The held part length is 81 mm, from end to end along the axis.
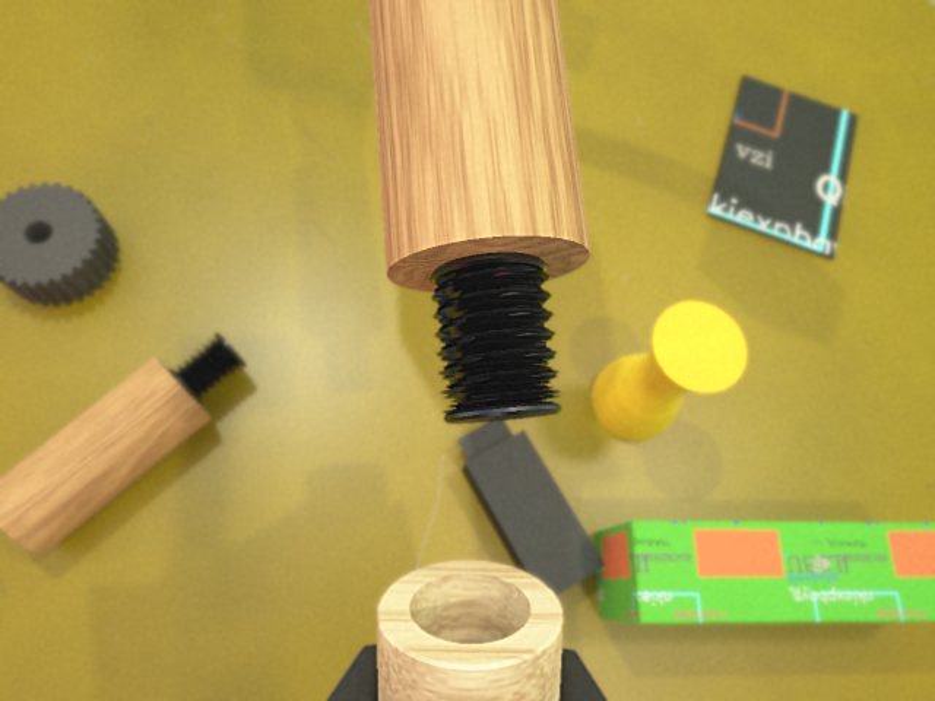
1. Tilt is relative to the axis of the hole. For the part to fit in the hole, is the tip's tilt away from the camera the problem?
No
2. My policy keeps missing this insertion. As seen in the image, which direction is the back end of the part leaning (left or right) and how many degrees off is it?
Left, 7 degrees
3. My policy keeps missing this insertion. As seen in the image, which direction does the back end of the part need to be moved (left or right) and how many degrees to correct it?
Right, 7 degrees
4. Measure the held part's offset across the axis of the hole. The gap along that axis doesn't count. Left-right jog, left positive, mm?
4 mm
